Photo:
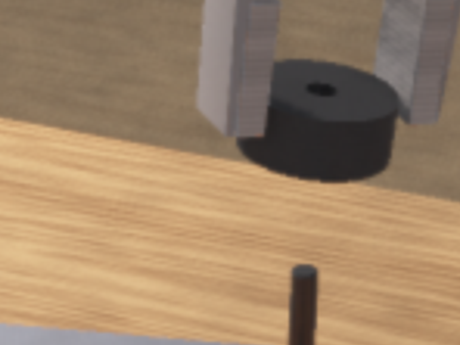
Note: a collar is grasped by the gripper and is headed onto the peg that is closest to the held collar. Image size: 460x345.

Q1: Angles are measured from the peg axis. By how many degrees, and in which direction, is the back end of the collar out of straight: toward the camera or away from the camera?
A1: 3°, away from the camera
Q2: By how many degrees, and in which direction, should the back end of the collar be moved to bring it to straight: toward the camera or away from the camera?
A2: 3°, toward the camera
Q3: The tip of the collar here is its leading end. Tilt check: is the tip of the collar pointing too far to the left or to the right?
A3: left
